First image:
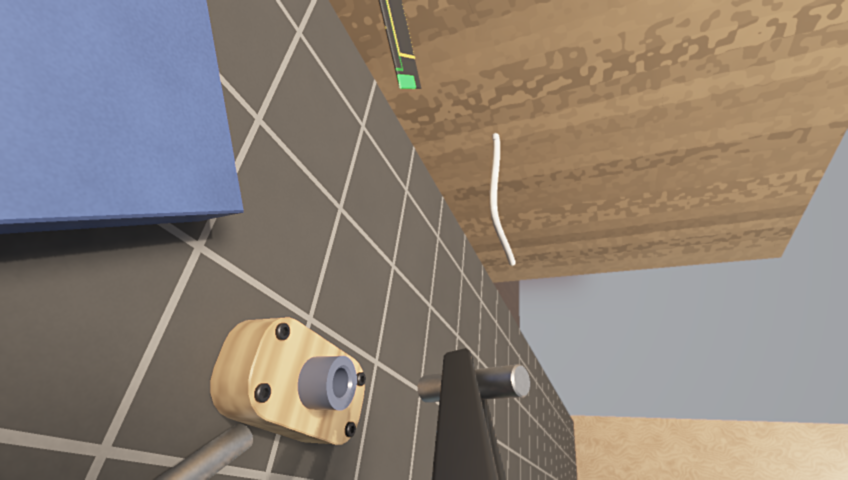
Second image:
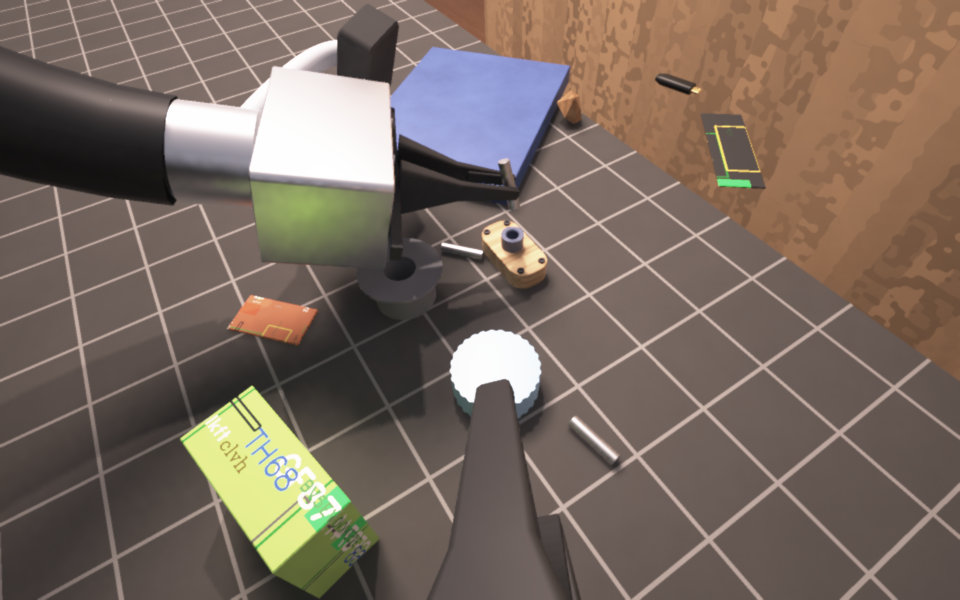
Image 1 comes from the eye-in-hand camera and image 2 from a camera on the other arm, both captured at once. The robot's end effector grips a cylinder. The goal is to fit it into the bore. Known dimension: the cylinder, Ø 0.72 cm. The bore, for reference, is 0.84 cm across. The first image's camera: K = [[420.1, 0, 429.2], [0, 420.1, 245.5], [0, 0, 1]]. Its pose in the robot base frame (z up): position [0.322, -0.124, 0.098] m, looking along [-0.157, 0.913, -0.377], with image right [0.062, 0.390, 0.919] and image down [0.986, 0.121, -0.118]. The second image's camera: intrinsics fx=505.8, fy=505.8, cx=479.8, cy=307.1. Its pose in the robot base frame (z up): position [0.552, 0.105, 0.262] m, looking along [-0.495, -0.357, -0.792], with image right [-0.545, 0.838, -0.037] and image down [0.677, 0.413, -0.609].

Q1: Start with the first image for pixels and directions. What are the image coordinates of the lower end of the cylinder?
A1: (425, 388)
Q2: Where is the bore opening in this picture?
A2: (342, 382)
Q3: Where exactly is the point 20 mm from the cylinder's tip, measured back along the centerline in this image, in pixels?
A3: (484, 383)
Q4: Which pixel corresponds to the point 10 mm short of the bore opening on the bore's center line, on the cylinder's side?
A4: (372, 382)
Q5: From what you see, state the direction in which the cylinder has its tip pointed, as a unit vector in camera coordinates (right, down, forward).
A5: [-0.71, 0.28, 0.64]
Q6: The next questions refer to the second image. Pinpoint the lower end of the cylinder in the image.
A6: (514, 207)
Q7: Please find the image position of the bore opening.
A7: (512, 234)
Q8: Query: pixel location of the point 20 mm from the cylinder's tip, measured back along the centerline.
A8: (507, 177)
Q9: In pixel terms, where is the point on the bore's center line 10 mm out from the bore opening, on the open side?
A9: (512, 223)
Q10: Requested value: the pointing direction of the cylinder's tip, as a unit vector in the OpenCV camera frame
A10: [0.25, 0.80, 0.55]
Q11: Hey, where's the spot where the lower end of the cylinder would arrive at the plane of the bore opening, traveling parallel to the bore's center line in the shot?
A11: (514, 237)
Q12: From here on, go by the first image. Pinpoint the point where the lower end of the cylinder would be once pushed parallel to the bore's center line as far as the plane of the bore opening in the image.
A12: (347, 387)
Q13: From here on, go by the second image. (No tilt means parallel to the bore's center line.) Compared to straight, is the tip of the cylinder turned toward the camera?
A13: Yes
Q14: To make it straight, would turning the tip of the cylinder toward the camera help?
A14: No
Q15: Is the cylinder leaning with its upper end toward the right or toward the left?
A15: Its upper end is leaning toward the left.
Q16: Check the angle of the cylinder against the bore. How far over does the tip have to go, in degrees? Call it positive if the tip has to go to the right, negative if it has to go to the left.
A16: -13°
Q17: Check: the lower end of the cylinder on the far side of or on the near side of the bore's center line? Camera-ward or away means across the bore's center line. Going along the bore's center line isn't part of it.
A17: Near side
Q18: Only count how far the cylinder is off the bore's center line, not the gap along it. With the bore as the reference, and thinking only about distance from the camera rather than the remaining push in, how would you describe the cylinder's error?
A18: Closer to the camera than the target
